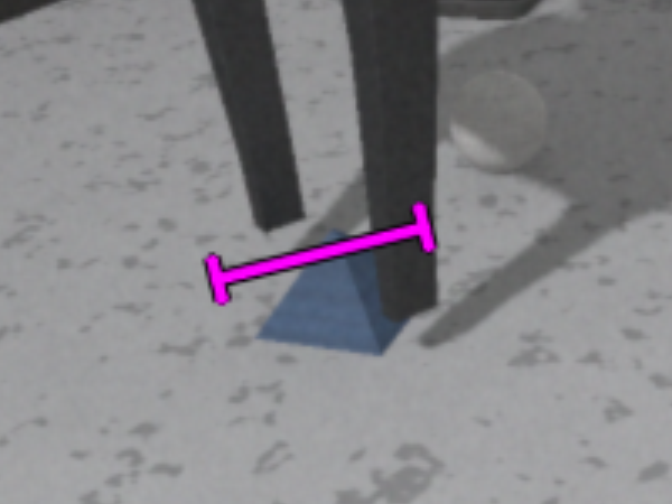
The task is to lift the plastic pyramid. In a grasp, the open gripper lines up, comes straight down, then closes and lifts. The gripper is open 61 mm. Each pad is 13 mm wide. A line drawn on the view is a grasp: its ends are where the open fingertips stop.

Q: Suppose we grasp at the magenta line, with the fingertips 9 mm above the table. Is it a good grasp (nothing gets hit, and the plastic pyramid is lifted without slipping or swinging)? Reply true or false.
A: false
